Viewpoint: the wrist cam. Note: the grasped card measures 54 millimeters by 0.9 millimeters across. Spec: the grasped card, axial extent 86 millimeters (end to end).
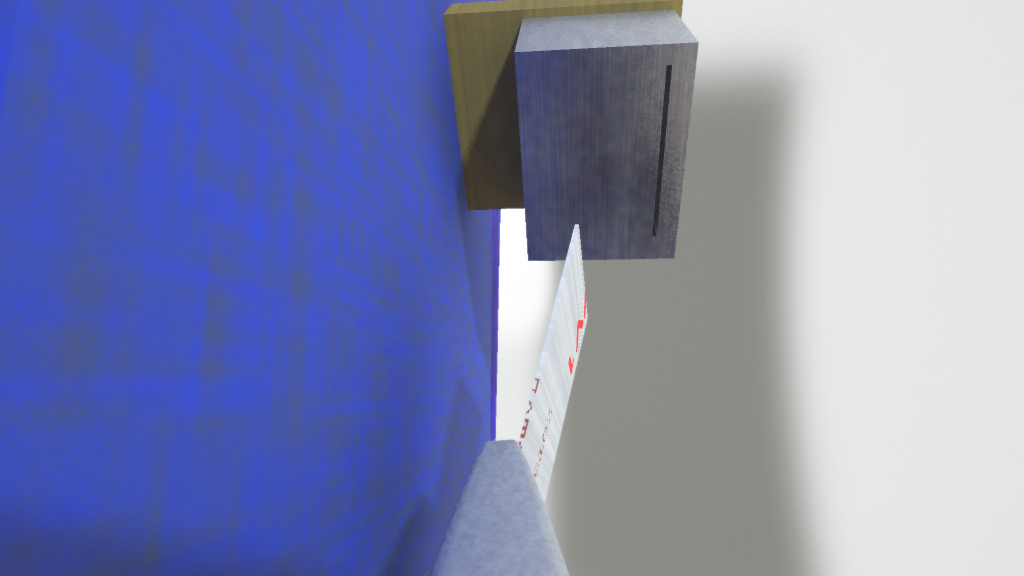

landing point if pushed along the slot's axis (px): [579, 209]
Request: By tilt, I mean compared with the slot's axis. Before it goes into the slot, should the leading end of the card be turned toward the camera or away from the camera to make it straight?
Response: away
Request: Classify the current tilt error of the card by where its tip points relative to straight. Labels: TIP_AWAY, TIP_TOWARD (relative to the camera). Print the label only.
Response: TIP_TOWARD
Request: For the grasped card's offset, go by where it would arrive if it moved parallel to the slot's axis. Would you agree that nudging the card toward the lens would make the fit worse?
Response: No
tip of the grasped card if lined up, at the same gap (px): [682, 222]
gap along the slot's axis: 38.2 mm
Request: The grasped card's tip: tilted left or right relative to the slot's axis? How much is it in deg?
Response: 19° right
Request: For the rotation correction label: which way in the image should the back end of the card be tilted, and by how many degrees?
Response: Right, 19°
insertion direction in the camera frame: [0.07, -0.59, 0.81]
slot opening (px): [661, 158]
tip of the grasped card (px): [582, 277]
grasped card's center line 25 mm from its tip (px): [561, 365]
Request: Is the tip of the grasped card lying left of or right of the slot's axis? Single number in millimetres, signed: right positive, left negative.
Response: -27.2
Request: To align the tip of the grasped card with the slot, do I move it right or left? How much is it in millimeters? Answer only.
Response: 27.2 mm right
